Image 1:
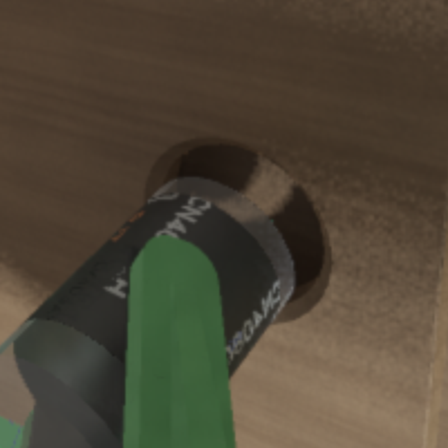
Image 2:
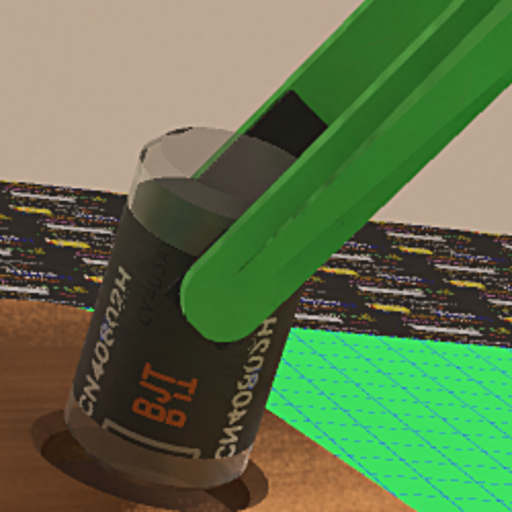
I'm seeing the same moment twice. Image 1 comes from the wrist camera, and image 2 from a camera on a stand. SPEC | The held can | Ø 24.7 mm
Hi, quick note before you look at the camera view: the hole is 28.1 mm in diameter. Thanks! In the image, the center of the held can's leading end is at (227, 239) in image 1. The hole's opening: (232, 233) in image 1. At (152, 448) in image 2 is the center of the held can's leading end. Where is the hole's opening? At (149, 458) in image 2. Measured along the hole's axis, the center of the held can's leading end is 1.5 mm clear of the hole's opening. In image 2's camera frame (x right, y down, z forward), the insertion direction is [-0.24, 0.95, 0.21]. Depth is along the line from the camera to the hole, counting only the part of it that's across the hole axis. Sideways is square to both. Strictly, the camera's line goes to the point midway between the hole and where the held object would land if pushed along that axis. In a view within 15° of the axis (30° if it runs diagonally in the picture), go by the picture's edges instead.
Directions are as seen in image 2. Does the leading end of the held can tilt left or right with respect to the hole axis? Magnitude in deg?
2° left
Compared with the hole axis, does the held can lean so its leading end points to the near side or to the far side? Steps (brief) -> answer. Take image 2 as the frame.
If it were straight, the held can would be seen about 69° from end-on
It's seen about 62° from end-on
Its rear end leans 69 - 62 = 7° to the near side, so its leading end points to the far side
=> Far side
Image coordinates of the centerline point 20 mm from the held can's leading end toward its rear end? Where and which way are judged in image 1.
(150, 327)
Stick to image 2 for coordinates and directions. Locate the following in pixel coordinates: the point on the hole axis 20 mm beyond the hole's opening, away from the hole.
(186, 316)
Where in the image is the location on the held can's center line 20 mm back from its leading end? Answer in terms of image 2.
(193, 314)
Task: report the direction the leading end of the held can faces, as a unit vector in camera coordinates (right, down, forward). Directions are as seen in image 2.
[-0.27, 0.90, 0.33]
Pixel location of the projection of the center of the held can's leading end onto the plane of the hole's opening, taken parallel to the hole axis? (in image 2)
(149, 459)
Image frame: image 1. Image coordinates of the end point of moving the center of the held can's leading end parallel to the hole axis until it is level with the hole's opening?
(232, 233)
